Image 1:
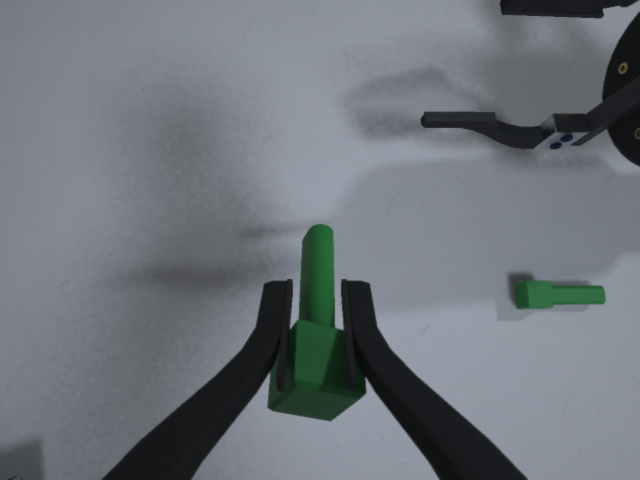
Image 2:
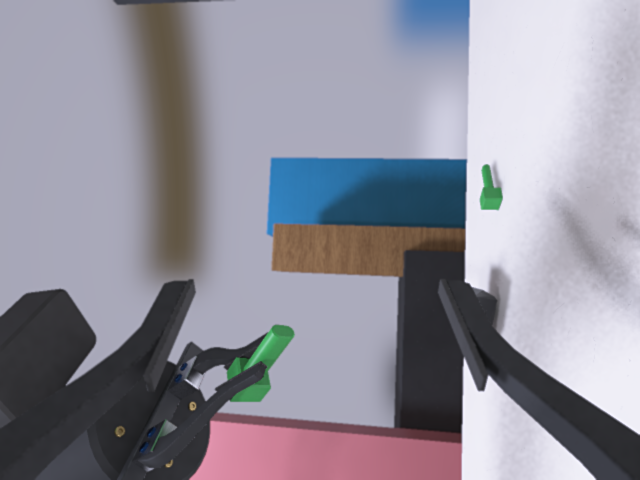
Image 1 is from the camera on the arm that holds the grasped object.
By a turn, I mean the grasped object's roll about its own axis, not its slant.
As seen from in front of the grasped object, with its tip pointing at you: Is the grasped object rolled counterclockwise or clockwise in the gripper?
counterclockwise
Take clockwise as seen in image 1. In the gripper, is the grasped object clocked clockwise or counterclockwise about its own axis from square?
clockwise
